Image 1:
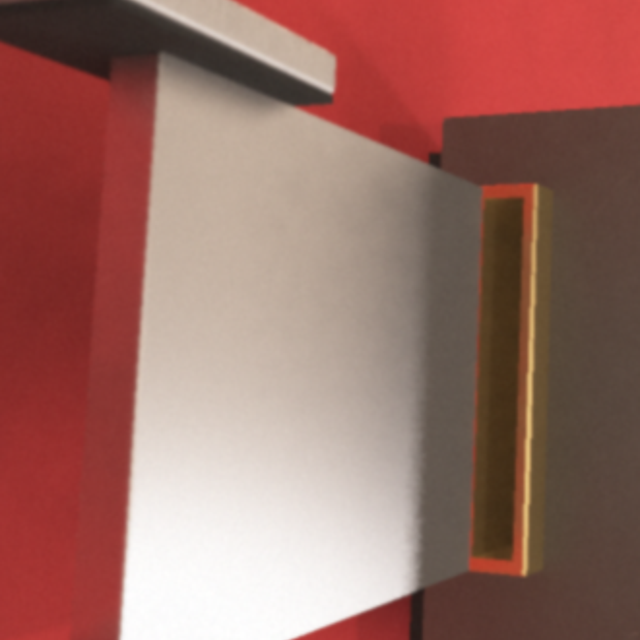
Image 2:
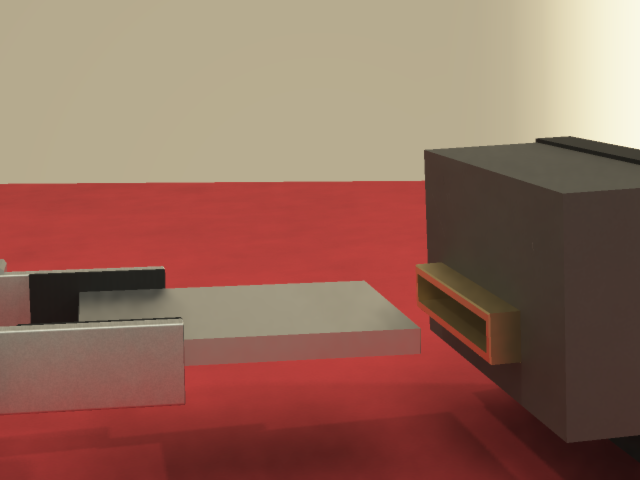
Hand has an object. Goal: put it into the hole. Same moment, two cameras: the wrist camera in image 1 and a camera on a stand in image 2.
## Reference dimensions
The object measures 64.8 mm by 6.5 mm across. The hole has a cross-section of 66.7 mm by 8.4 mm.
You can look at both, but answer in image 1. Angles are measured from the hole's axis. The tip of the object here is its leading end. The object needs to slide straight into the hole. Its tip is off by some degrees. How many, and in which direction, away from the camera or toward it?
2.4 degrees, away from the camera.

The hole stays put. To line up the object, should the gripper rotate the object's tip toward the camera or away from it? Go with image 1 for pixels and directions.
Rotate the tip 2.4° toward the camera.
